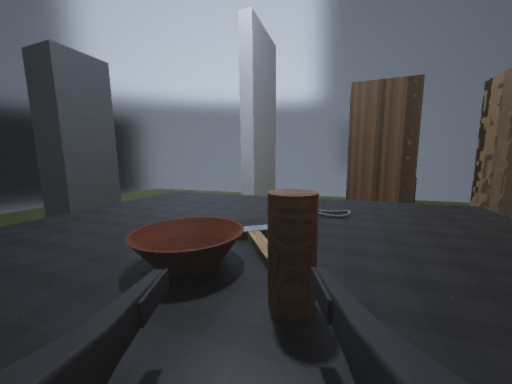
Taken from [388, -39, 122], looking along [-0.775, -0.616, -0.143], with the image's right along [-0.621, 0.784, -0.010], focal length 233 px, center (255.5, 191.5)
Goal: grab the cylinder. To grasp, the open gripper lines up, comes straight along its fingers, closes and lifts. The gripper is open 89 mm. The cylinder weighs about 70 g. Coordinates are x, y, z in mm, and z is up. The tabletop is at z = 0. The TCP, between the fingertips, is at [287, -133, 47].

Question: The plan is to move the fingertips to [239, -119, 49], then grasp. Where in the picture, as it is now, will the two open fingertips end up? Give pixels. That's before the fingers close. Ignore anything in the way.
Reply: [237, 256] and [356, 254]

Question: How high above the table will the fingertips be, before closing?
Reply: 49 mm

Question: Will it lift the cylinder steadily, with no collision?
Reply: No.
